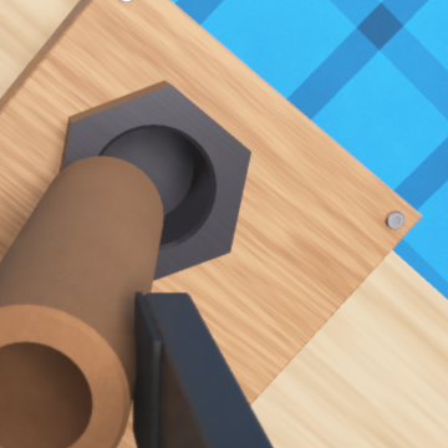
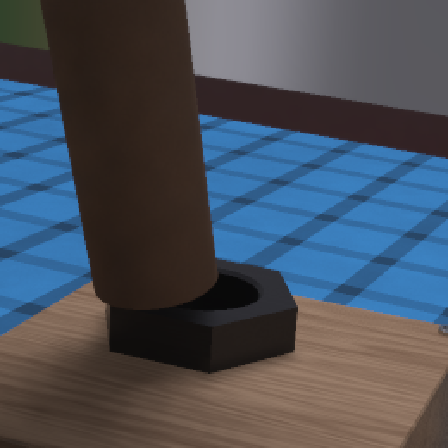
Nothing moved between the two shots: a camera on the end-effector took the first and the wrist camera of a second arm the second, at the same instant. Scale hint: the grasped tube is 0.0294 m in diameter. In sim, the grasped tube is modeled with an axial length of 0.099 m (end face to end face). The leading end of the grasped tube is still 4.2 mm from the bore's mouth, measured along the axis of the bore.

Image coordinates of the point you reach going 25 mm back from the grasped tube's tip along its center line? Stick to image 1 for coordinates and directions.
(89, 247)

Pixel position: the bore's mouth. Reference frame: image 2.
(199, 287)

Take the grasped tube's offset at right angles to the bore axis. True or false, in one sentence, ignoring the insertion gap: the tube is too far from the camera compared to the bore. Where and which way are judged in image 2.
False, it is not too far from the camera.

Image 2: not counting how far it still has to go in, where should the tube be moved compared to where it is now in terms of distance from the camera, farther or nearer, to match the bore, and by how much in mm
farther, 8.8 mm

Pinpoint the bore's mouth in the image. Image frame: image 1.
(152, 188)

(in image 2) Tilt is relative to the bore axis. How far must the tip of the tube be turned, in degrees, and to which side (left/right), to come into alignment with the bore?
9 degrees, left

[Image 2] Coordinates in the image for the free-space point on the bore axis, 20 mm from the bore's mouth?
(203, 208)

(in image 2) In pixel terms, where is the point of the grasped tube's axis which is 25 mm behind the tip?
(141, 180)

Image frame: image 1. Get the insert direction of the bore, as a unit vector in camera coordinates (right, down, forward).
[-0.02, -0.21, 0.98]

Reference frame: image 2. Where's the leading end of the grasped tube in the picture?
(156, 280)

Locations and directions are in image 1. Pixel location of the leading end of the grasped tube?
(102, 215)

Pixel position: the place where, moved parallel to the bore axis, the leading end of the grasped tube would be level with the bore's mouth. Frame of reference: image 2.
(155, 297)

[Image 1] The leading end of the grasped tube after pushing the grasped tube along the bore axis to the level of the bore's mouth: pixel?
(100, 211)

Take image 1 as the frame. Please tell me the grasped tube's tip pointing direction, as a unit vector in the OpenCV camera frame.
[0.16, -0.27, 0.95]

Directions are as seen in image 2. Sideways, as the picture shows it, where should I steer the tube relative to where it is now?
Further right

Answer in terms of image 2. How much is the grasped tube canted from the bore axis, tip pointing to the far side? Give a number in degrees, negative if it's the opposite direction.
6

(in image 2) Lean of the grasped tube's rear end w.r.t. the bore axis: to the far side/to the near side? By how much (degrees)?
near side, 6°

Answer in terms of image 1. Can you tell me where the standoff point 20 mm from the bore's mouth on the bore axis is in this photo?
(163, 206)

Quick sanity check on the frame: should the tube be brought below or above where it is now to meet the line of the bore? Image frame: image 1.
Above

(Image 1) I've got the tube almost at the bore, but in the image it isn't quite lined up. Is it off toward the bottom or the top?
bottom

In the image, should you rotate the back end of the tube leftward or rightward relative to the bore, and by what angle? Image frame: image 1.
Rightward, 11°

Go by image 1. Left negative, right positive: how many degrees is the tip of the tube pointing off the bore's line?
11°
